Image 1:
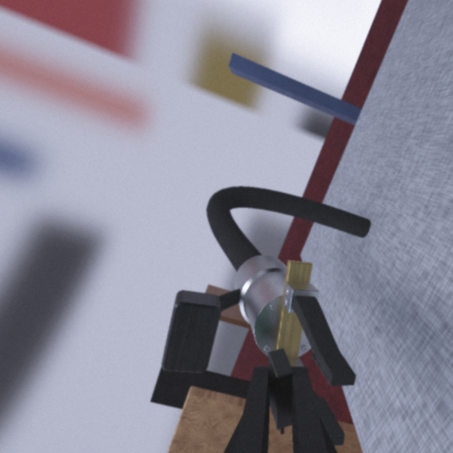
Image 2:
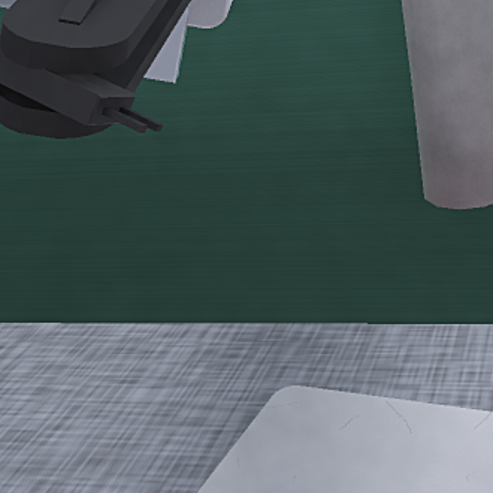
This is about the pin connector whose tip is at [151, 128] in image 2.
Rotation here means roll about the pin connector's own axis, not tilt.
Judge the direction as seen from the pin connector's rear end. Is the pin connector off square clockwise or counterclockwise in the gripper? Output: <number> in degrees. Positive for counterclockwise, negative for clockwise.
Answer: 18
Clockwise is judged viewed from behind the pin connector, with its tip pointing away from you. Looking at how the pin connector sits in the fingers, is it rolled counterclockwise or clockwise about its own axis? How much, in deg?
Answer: 18° counterclockwise
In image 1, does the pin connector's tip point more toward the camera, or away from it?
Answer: away
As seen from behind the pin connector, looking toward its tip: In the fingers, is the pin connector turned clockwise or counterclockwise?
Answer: counterclockwise
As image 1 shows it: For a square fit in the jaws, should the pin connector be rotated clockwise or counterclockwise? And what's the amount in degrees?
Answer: 18° clockwise
